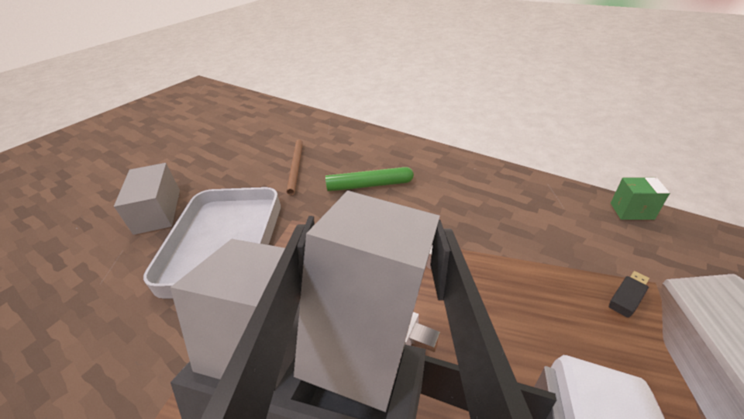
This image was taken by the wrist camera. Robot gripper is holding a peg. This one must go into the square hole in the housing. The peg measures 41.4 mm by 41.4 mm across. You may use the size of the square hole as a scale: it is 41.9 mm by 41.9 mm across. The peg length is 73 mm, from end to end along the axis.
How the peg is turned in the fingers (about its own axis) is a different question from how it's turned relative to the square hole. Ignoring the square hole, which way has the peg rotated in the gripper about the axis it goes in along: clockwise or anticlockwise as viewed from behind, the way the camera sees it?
clockwise
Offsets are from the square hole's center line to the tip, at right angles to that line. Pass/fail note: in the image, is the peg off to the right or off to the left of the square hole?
Off to the right
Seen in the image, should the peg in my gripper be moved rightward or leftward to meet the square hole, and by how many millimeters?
Leftward, 1.2 mm
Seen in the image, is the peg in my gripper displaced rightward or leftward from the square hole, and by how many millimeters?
Rightward, 1.2 mm
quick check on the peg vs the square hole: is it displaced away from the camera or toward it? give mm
away from the camera, 3.3 mm
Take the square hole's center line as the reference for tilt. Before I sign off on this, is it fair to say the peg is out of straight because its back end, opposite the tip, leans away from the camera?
No
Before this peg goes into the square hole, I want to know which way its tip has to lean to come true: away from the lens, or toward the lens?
Toward the lens
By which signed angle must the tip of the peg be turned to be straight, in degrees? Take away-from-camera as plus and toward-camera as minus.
-2°
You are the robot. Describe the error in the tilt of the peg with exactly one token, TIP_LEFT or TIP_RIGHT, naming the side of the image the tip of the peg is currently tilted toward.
TIP_LEFT
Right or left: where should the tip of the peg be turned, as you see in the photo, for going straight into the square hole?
right
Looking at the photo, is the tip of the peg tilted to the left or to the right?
To the left.
